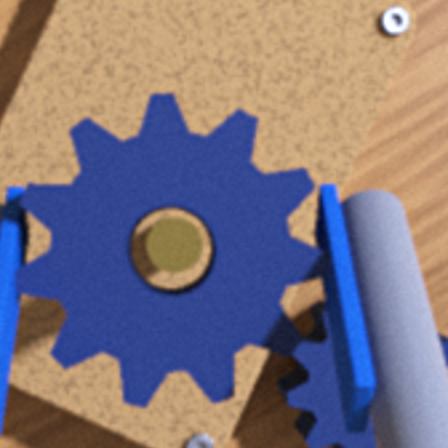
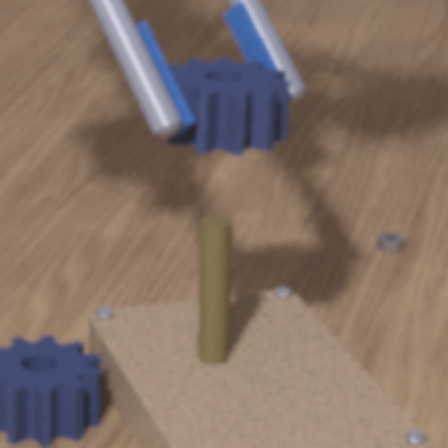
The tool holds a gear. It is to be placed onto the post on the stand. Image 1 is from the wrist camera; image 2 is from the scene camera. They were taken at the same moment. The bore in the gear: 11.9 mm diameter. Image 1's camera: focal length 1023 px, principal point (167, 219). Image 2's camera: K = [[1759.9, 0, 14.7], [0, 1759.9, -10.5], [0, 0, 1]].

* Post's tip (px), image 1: (174, 244)
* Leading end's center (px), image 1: (170, 248)
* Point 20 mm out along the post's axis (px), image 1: (177, 247)
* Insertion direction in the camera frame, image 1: [-0.02, 0.00, 1.00]
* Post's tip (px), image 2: (216, 221)
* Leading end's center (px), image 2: (221, 133)
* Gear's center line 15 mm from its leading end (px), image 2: (223, 88)
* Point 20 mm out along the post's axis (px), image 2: (217, 163)
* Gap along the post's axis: 30.2 mm
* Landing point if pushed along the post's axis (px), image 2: (219, 220)
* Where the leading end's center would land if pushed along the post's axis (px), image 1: (167, 244)
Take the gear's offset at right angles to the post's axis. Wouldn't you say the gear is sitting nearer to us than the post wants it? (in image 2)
No
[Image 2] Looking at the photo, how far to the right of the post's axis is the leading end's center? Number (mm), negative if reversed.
1.0
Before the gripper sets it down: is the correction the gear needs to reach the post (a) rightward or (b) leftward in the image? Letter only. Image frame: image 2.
b
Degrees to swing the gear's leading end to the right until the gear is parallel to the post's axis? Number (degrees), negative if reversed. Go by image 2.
1
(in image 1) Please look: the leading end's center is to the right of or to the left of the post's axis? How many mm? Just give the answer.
Left, 1.3 mm
